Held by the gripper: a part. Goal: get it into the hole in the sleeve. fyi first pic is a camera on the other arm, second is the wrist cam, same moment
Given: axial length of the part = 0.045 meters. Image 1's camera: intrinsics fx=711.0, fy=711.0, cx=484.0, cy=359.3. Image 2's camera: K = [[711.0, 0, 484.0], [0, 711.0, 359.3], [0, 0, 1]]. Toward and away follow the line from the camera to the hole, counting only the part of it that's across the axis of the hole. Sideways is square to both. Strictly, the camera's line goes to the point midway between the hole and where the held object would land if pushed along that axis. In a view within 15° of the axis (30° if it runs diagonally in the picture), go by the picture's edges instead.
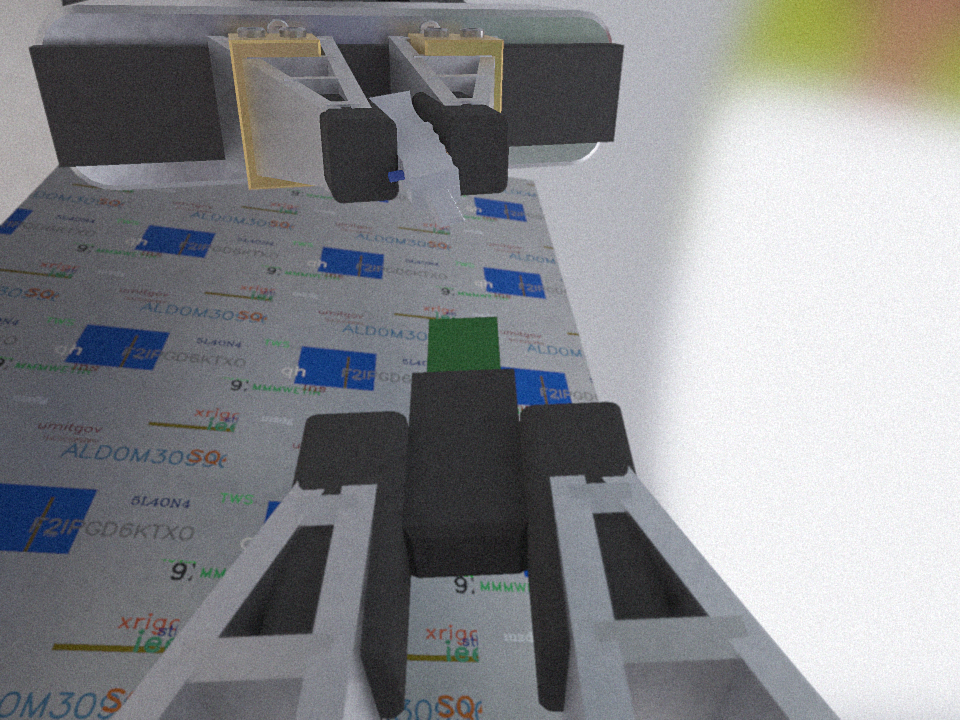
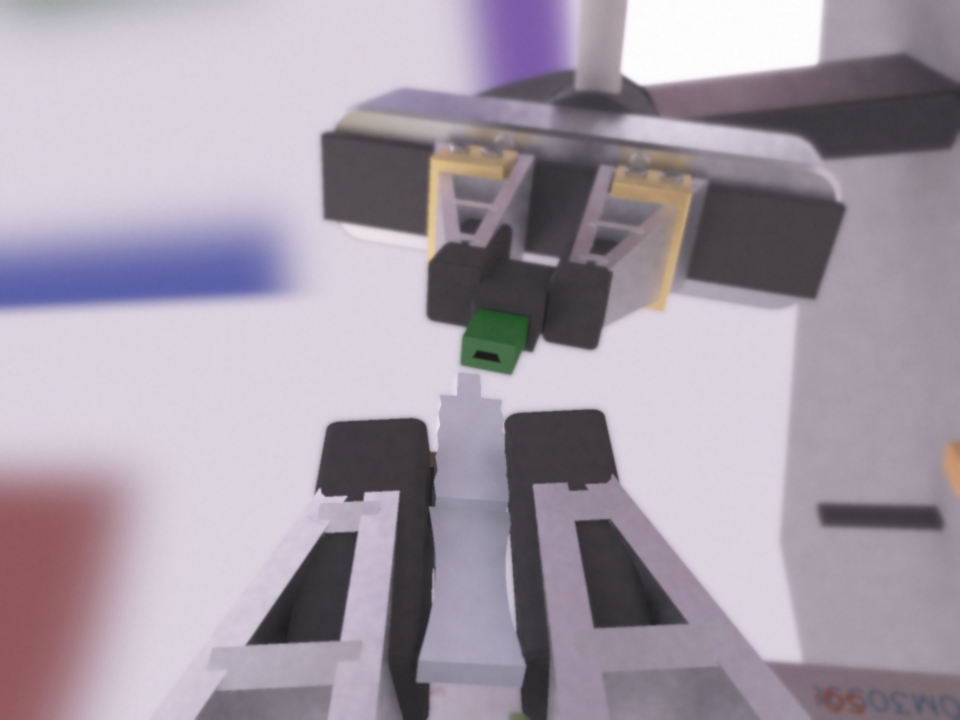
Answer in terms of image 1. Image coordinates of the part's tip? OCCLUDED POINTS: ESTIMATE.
(452, 221)

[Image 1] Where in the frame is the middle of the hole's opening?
(464, 334)

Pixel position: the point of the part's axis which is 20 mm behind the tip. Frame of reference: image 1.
(420, 160)

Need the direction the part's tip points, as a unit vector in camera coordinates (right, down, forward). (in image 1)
[0.29, 0.64, -0.71]

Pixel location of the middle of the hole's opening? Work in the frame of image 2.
(486, 356)

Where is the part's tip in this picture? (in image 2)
(468, 375)

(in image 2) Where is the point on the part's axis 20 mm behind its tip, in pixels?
(469, 469)

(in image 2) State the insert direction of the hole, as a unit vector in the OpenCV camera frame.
[0.24, -0.46, 0.86]

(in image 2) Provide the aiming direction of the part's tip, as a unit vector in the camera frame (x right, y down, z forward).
[-0.02, -0.49, 0.87]

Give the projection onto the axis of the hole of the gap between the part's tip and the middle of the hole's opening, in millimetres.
17.5

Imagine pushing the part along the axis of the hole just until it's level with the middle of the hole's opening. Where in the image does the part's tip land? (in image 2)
(498, 321)

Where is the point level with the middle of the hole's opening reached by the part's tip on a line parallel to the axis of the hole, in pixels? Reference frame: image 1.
(451, 295)

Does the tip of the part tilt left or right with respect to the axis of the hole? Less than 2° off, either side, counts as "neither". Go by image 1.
Right

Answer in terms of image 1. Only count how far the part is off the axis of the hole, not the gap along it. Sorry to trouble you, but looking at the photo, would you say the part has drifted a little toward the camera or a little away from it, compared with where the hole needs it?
toward

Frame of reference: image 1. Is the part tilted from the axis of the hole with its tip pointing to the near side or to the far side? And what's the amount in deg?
1° to the near side

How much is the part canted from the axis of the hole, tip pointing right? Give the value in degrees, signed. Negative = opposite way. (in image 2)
-14

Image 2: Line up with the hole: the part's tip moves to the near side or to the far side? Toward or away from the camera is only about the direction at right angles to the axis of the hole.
Far side
